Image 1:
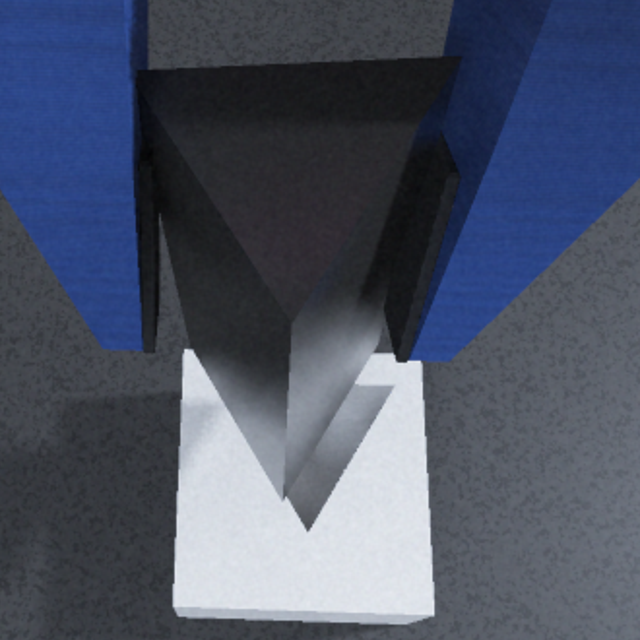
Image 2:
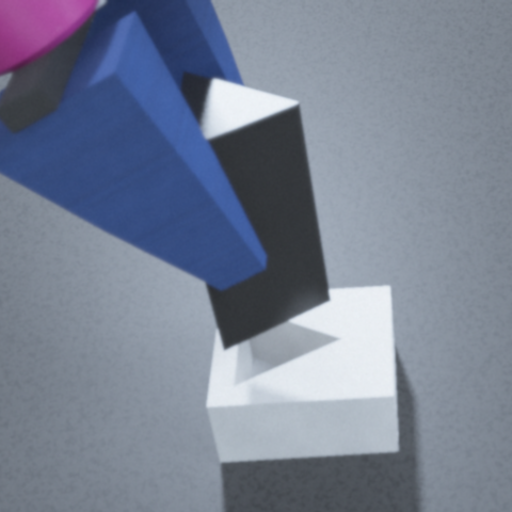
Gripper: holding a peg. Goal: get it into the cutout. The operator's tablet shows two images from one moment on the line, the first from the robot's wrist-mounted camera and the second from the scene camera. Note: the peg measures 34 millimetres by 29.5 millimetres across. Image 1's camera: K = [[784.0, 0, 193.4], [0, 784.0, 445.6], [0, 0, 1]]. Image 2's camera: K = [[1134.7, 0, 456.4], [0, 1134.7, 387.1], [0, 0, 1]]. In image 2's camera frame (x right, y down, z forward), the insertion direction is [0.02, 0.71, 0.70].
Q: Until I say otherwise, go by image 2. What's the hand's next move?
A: Swing the peg's tail end 3.8° away from the camera, pivoting on its tip. Shift the peg 1.1 mm right and 6.6 mm away from the camera. Then push it straight in.
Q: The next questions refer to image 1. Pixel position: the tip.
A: (282, 395)
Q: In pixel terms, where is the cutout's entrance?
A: (307, 431)
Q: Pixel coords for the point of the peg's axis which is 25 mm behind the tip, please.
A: (284, 332)
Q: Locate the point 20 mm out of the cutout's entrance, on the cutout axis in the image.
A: (320, 396)
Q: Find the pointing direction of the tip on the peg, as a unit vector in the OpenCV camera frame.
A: [0.09, 0.31, 0.95]
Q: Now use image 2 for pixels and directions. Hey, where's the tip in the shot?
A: (262, 305)
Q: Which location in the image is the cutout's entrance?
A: (272, 342)
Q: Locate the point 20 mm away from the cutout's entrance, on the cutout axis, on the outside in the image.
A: (263, 291)
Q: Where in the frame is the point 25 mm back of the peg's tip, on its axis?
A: (247, 239)
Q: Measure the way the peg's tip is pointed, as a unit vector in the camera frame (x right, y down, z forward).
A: [0.03, 0.66, 0.75]
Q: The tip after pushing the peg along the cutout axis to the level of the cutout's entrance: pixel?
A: (271, 357)
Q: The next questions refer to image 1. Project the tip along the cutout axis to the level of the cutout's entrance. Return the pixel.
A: (274, 430)
